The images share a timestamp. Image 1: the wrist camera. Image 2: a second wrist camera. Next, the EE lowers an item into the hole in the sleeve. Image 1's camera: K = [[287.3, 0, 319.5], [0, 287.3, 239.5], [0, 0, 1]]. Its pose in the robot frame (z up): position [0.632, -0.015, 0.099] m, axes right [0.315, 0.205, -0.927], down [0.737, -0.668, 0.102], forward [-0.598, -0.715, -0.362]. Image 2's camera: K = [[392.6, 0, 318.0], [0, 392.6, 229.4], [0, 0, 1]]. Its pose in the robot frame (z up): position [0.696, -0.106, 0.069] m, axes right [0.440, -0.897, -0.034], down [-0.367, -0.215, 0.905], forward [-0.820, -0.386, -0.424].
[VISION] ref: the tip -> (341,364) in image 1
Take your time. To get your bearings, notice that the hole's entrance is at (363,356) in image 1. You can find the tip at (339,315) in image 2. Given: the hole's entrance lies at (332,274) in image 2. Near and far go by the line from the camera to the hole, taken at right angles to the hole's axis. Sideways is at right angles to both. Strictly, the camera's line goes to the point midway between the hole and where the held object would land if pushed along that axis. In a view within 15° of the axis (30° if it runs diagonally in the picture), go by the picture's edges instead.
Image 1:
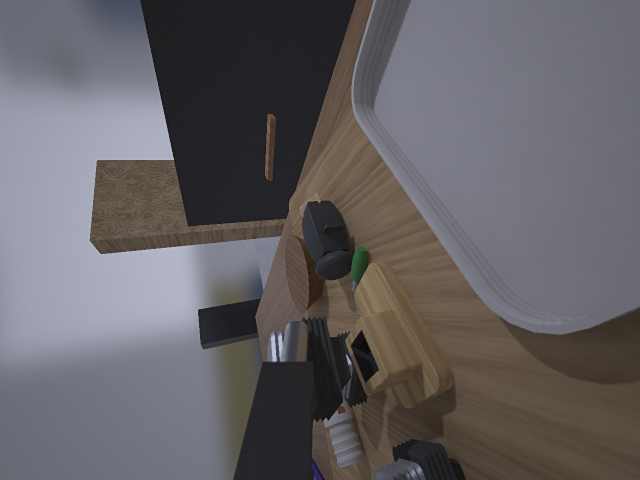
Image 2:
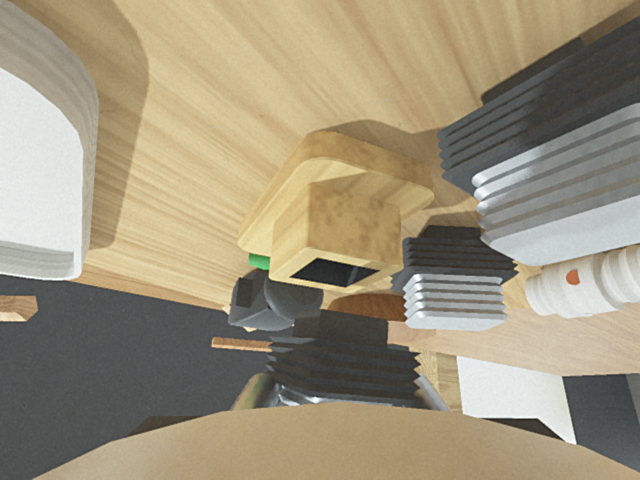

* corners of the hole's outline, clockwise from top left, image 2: (288,277), (317,257), (381,270), (345,287)

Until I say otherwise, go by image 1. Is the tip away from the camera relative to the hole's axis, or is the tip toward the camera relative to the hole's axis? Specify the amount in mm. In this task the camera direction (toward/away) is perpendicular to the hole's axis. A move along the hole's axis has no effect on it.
away, 2.3 mm

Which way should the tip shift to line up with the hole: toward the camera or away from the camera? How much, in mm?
toward, 2.3 mm
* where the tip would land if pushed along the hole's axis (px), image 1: (362,358)
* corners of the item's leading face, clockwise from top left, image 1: (341,337), (351,377), (340,392), (332,354)

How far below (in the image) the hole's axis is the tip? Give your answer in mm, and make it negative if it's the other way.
0.9

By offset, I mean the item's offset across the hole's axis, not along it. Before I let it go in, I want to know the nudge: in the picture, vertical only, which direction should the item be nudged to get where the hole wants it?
Up

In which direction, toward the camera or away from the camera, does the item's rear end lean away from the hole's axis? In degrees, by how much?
away, 1 degree

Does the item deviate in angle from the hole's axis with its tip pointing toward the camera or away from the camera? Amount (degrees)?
toward, 1 degree
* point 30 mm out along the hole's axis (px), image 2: (330,378)
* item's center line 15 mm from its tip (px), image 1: (313,367)
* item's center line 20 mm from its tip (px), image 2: (332,387)
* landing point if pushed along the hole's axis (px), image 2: (340,275)

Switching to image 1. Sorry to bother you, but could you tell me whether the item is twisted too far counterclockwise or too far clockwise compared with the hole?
Counterclockwise

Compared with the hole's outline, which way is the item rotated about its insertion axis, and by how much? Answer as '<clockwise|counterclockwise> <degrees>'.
counterclockwise 4
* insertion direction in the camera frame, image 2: [0.03, -0.91, 0.42]

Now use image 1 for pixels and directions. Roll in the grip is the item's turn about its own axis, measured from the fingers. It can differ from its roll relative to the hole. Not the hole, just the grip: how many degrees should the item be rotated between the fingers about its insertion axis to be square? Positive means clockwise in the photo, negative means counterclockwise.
-25°

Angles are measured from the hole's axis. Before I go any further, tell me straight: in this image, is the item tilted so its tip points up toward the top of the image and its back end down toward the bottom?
No

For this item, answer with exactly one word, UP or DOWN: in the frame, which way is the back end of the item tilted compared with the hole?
UP
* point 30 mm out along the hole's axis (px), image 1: (310,371)

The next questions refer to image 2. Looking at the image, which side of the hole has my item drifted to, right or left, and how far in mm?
Right, 2.3 mm

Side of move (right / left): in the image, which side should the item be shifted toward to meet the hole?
Left

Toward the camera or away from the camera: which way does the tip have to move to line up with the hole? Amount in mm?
toward, 0.9 mm
